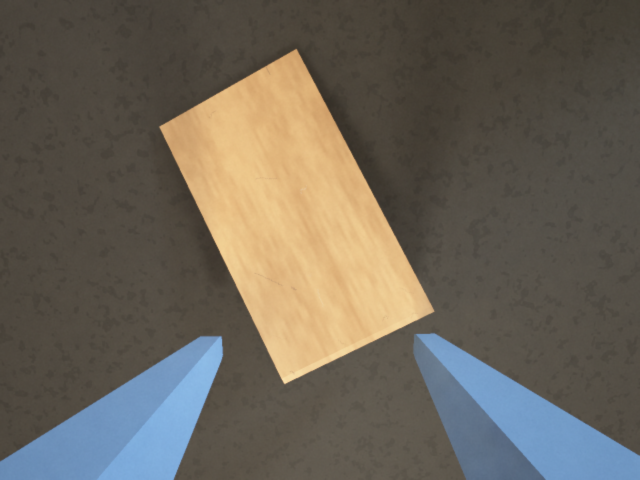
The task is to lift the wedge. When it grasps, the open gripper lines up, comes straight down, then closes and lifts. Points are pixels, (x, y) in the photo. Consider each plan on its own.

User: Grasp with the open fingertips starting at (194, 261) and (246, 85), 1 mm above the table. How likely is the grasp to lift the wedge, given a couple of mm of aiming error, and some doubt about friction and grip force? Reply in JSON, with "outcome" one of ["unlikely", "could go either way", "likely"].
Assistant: {"outcome": "unlikely"}

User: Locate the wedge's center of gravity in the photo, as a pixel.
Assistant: (308, 243)

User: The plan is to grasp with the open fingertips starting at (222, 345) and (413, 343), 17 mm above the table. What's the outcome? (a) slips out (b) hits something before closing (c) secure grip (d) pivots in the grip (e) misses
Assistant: a
